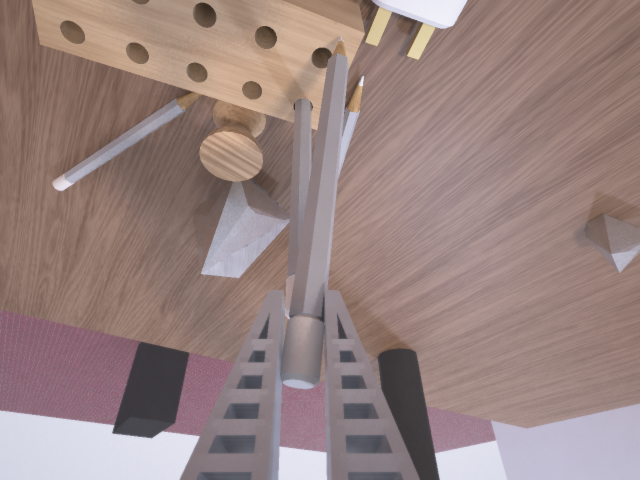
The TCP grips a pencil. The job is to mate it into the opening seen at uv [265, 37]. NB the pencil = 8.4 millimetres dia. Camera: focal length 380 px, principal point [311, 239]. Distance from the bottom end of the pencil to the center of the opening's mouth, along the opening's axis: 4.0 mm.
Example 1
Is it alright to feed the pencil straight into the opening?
Not yet. Tilt the pencil's tail end 6° right and 4° to the near side, pivoting on its leading end. Move the pencil 31 mm left and 3 mm to the far side. Then push it straight in.
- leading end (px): [341, 37]
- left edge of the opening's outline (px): [254, 37]
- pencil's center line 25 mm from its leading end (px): [337, 71]
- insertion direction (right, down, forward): [0.00, -0.78, 0.63]
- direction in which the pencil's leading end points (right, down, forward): [0.11, -0.81, 0.57]
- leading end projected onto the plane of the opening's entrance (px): [341, 33]
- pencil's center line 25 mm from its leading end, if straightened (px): [345, 67]
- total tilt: 7°
